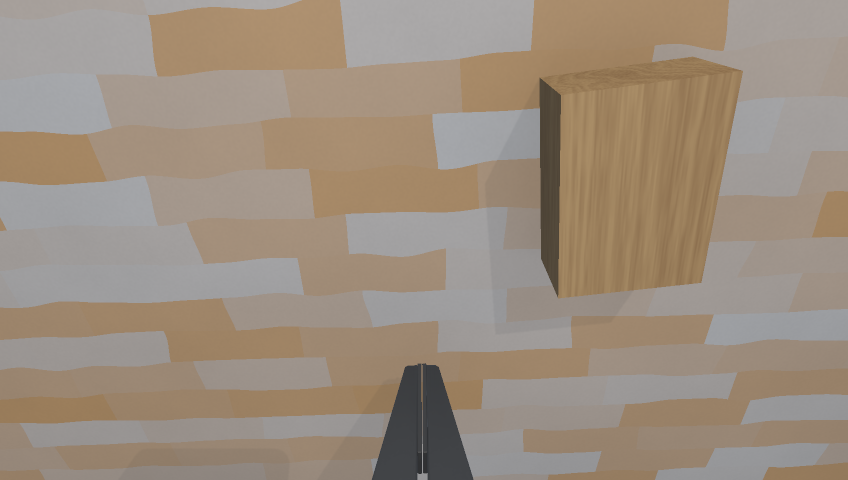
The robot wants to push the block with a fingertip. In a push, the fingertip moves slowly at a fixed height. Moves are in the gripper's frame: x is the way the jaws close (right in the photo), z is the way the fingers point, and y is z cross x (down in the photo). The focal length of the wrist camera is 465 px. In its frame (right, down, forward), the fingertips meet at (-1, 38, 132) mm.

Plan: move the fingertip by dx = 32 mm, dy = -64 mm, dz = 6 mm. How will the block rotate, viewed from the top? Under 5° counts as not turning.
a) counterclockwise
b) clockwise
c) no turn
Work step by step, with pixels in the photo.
The push goes from (421, 374) to (568, 157).
In the photo, it goes mostly up.
The center of mass is at (622, 182). Projected to the push's height, it's at (625, 185).
The push's line passes left of the center of mass.
Pushing up, left of the center of mass, turns it clockwise.
Answer: b
